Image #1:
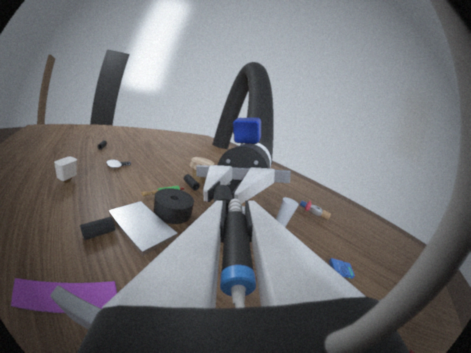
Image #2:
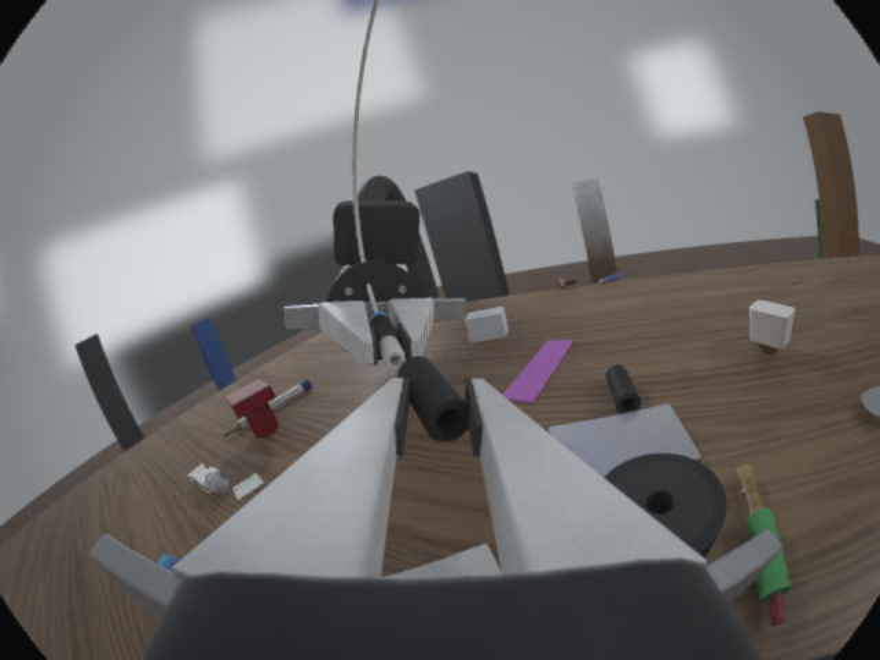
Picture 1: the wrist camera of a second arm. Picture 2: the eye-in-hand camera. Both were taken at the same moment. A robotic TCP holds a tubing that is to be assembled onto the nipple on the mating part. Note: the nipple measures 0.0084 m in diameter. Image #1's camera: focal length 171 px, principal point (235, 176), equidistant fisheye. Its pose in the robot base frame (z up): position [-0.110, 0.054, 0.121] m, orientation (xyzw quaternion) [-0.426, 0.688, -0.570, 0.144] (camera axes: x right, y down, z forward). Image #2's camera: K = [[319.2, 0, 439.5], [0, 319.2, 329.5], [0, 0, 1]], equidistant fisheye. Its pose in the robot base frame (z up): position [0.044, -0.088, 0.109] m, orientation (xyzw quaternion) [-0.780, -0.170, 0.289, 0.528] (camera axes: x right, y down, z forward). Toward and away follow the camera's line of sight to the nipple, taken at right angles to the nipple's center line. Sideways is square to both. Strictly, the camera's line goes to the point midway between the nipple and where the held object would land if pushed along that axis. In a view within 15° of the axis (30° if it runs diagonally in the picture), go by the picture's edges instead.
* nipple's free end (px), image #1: (235, 203)
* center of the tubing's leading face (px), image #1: (224, 208)
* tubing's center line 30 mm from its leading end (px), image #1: (222, 193)
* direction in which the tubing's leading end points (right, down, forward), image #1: [0.11, 0.23, -0.97]
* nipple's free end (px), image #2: (395, 360)
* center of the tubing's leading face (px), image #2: (415, 373)
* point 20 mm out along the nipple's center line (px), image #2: (404, 381)
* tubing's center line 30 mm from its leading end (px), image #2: (446, 416)
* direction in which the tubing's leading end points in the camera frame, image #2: [-0.36, -0.29, 0.89]
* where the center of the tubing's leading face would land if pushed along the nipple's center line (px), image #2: (414, 371)
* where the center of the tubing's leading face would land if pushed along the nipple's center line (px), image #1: (224, 210)
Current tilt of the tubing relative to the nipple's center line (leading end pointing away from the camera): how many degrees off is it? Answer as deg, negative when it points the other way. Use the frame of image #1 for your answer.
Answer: -4
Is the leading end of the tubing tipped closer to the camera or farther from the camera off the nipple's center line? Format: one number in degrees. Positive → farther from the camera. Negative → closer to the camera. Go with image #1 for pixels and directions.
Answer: -4
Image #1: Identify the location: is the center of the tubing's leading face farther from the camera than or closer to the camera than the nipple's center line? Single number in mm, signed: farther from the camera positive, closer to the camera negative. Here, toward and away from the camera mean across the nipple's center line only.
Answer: 5.2
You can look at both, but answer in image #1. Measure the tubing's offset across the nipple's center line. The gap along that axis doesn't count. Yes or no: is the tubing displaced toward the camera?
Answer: No
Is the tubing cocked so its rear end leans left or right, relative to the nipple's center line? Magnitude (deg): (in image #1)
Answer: left, 5 degrees
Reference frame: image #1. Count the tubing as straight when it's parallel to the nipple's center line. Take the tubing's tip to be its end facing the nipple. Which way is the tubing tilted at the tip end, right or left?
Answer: Right
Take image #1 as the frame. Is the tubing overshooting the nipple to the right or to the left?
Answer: left
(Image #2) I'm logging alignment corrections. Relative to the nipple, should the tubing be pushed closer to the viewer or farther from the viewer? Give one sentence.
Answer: It should be pushed closer to the viewer.
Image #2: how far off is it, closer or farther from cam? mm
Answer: farther, 7.3 mm
